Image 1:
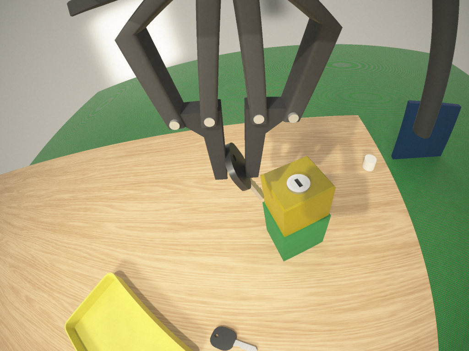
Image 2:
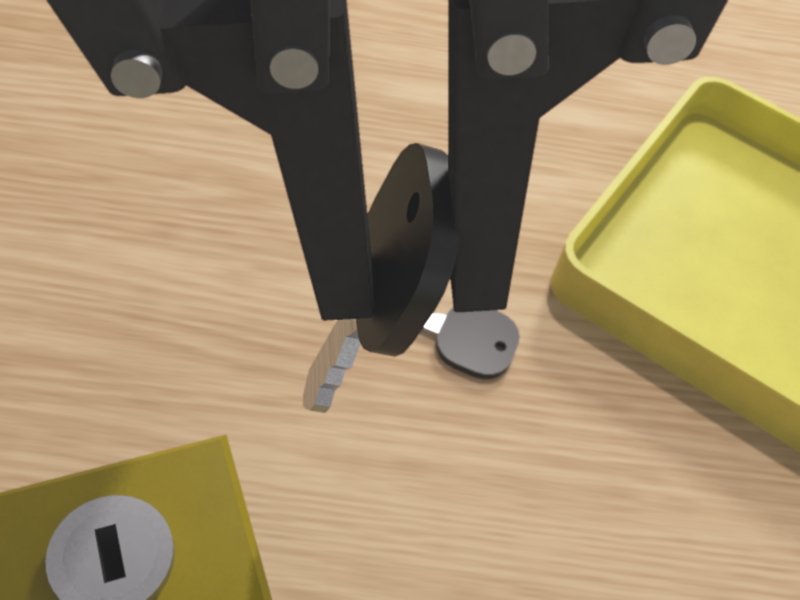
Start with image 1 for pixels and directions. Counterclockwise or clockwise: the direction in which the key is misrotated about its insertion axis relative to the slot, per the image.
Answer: clockwise

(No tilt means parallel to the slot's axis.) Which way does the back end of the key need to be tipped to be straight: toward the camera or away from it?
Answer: The back end needs to be tipped away from the camera.

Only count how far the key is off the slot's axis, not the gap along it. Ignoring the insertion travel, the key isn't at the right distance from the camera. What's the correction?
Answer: Move it farther from the camera.

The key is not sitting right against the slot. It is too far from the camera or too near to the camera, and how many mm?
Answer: Too near to the camera, by 23.4 mm.

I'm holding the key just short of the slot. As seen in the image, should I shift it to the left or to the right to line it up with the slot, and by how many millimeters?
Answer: To the right, 27.5 mm

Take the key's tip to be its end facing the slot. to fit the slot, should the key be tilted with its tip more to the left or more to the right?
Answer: left
